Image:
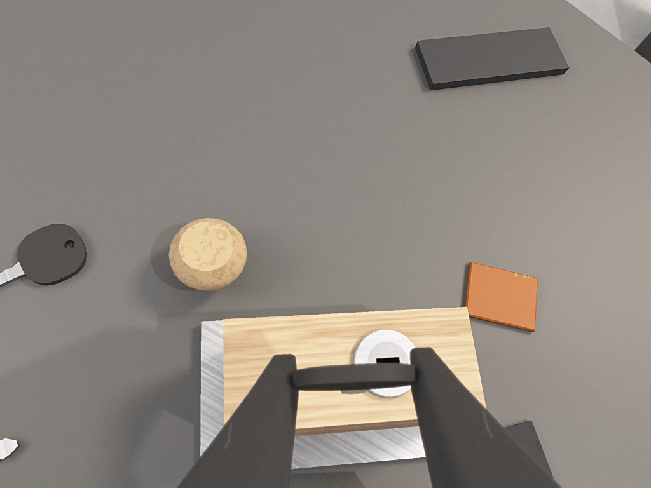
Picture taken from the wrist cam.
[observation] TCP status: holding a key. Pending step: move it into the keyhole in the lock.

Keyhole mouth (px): [388, 362]
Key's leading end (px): [354, 389]
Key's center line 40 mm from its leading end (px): [353, 377]
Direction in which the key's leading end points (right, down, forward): [0.06, 0.32, 0.95]
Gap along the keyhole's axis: 16 mm
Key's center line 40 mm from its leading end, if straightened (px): [387, 362]
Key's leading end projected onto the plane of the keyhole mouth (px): [345, 397]
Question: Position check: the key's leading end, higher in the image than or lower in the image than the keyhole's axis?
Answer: Lower
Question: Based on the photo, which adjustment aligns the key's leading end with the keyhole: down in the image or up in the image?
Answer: Up
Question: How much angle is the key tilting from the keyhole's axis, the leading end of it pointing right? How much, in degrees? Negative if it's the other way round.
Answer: +10
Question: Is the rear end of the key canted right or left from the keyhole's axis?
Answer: Left
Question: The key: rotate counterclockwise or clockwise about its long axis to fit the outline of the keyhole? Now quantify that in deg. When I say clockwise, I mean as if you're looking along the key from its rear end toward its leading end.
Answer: Counterclockwise, 2°
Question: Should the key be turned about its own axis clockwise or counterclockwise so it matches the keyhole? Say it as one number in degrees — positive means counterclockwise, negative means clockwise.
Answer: +2
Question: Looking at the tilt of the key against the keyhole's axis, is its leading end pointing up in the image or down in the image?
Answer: Up
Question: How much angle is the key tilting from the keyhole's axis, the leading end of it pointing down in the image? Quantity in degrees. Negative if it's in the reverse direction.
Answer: -4
